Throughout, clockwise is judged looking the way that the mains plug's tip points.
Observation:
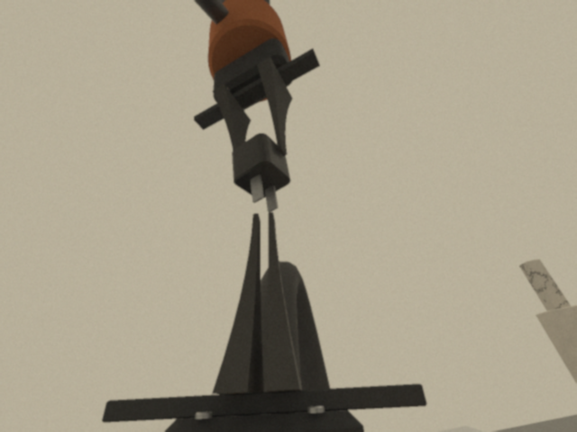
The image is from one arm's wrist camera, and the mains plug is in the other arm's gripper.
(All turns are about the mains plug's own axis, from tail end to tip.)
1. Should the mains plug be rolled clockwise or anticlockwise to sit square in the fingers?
Anticlockwise
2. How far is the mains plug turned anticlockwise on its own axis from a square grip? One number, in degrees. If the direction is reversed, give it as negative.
-8
